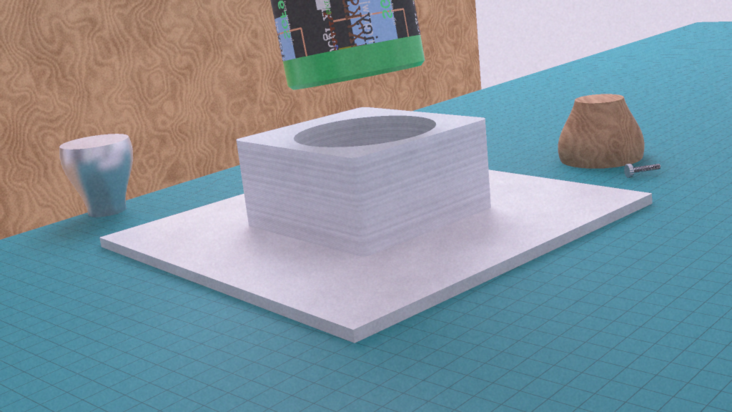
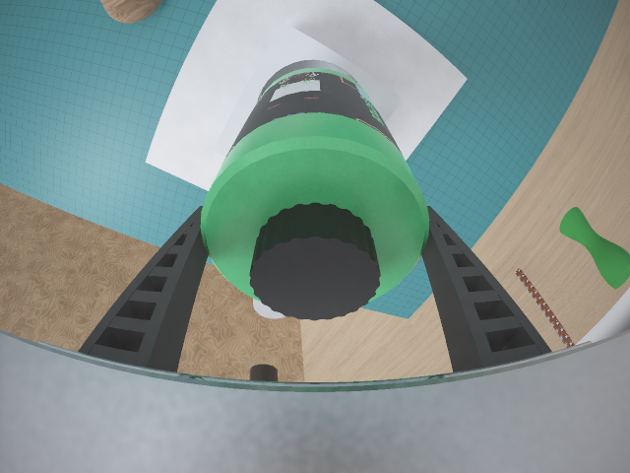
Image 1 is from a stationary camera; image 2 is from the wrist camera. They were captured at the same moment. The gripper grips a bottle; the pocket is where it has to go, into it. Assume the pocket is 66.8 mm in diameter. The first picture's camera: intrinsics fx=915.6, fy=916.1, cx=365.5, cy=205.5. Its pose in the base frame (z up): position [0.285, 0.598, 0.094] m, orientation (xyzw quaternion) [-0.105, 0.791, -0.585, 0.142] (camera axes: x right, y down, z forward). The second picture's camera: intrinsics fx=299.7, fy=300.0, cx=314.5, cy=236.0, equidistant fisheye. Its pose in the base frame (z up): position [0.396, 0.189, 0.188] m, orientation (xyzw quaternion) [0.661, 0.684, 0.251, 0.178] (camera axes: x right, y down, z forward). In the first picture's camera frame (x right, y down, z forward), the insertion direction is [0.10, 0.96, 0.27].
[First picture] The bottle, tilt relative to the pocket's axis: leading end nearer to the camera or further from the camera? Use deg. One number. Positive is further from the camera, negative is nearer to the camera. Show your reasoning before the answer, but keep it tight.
If it were straight, the bottle would be seen about 82° from end-on
It's seen about 89° from end-on
Its rear end leans 89 - 82 = 7° further from the camera, so its leading end points nearer to the camera
Answer: -7

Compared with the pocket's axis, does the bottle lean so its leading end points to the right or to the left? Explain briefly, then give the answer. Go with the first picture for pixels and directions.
Leading end at (357, 77)
30 mm back along its center line: (344, 11)
If it were straight, that would be at (350, 11)
The difference has a component of 5.5 px to the left
At about 2.21 px/mm, that's 5.5 / 2.21 = 2.5 mm
Its rear end leans asin(2.5 / 30) = 5° that way, so its leading end points to the right
Answer: right
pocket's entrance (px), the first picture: (364, 130)
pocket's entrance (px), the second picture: (312, 115)
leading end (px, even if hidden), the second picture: (314, 127)
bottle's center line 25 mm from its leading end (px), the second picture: (314, 147)
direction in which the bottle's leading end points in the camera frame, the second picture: [0.00, -0.67, 0.74]
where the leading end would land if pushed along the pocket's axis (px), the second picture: (311, 117)
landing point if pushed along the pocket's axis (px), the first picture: (362, 130)

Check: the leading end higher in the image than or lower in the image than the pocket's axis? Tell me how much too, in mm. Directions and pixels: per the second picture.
1.2 mm lower

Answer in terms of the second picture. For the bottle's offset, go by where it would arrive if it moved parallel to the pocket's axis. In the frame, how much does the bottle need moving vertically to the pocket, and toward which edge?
1.2 mm, toward the top edge
